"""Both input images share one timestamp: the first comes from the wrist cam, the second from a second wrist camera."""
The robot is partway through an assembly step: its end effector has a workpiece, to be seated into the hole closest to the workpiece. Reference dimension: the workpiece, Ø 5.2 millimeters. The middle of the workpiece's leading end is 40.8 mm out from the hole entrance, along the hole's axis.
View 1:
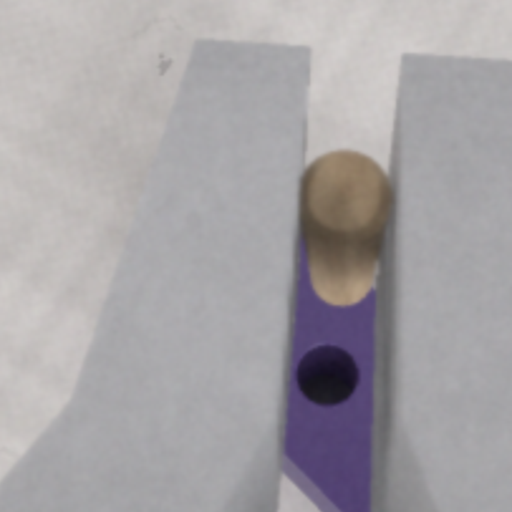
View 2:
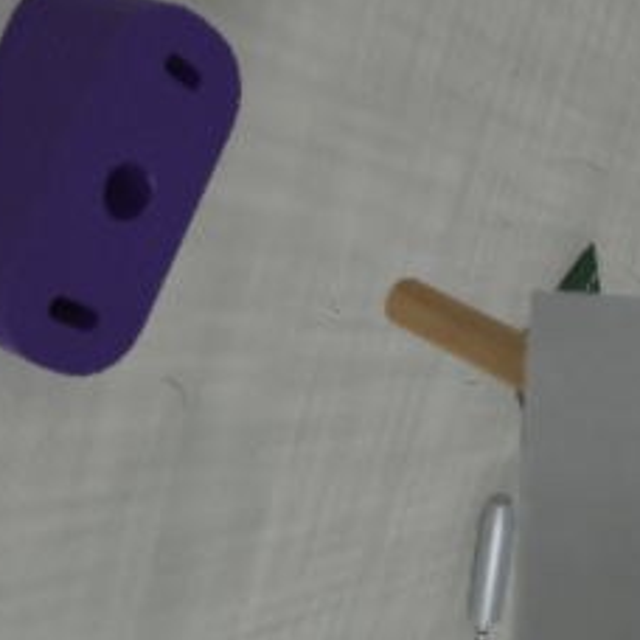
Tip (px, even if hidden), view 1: [342, 275]
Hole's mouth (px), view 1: [327, 374]
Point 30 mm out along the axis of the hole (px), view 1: [332, 304]
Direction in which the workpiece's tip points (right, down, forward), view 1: [0.03, 0.08, 1.00]
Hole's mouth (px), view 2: [129, 192]
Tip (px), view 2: [399, 298]
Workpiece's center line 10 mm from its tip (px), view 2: [466, 333]
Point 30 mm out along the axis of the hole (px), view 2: [322, 262]
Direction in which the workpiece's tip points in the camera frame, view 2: [-0.75, -0.41, 0.52]
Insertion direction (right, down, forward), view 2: [-0.86, -0.34, 0.39]
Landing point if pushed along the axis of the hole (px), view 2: [127, 198]
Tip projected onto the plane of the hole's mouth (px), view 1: [332, 378]

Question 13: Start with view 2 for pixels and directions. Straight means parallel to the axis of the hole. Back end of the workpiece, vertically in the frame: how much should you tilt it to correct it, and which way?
5°, up

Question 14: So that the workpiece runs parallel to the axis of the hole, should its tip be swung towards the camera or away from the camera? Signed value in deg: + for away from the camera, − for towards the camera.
-9

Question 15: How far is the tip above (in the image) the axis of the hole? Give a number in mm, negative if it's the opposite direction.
-0.8

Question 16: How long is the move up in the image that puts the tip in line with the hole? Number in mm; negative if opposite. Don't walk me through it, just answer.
+0.8

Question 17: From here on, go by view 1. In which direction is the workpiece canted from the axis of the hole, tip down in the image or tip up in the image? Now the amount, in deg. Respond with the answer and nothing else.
10° up

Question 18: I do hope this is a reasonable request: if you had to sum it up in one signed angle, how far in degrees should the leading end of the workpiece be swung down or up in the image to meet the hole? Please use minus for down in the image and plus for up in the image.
-10°
